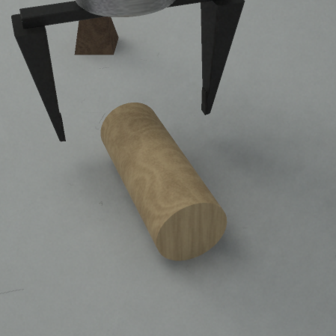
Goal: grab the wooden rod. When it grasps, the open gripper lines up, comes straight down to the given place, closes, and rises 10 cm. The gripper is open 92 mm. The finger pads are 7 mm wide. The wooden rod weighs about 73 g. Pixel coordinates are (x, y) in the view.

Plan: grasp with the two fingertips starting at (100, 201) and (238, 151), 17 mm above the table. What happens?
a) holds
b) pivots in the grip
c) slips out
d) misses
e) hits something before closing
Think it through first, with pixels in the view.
Way in: clear.
The fingers overlap it by 22 mm from their tips.
Width at the pads: 39 mm
Once gripped, the pads press on it about 5° from head-on.
Weight: about 73 g
Center of mass: (156, 174), 2 mm horizontally from the middle of where it's gripped
The pads can hold that.
Answer: a
